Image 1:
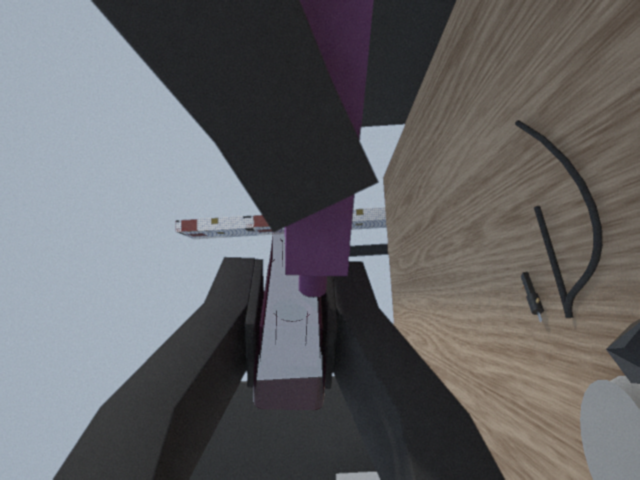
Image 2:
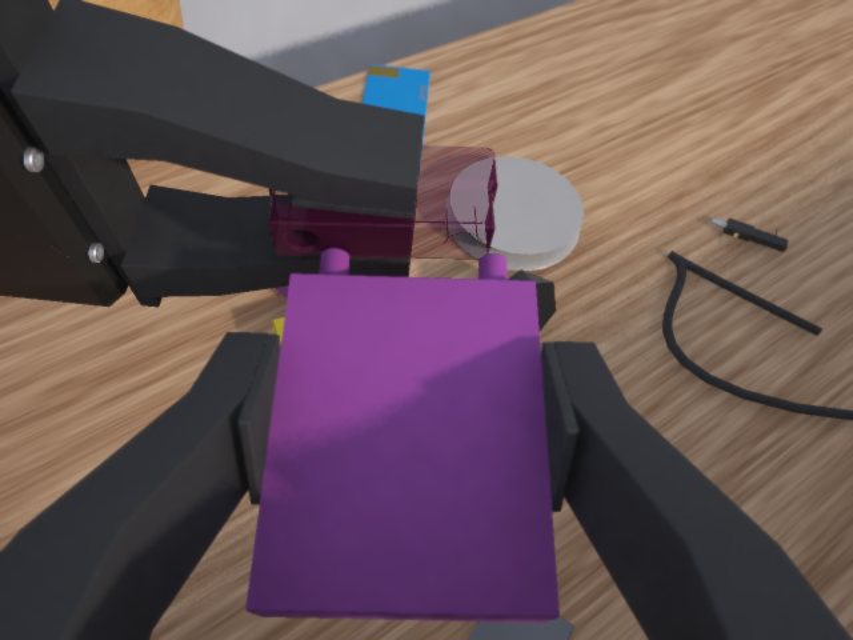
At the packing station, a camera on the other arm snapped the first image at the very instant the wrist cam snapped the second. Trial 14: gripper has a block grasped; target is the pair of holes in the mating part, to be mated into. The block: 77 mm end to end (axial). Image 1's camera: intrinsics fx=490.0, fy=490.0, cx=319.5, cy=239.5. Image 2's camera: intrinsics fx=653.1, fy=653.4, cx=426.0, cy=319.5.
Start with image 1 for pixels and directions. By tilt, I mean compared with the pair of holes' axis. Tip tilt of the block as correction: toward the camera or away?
As correction, the tip should be tilted 2° toward the camera.

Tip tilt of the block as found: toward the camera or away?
As found, the tip is tilted 2° away from the camera.

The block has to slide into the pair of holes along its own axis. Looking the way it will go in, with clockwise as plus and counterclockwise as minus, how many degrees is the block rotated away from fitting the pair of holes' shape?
-2°

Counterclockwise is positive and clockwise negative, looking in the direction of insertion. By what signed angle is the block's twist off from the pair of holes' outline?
+2°

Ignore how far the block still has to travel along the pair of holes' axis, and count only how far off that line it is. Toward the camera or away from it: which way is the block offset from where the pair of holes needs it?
Away

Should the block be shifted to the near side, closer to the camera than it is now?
Yes

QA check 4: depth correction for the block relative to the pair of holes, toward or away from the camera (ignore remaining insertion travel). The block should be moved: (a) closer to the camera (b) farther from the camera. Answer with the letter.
a

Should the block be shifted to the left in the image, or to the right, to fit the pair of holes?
It should be shifted to the left.

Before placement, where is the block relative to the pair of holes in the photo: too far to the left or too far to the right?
It's too far to the right.

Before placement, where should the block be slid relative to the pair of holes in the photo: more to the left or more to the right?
It should be slid more to the left.
